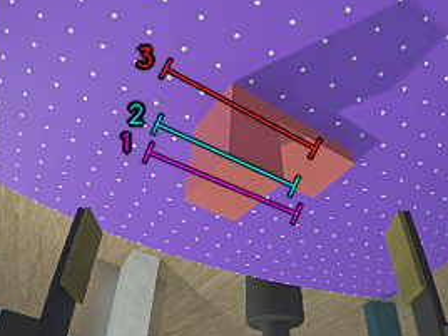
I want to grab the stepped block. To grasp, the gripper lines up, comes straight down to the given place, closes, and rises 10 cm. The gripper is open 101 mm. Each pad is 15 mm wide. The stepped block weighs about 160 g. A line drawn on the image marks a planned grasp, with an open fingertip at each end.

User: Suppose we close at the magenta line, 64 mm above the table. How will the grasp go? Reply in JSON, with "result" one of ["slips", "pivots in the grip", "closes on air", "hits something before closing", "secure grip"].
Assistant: {"result": "secure grip"}
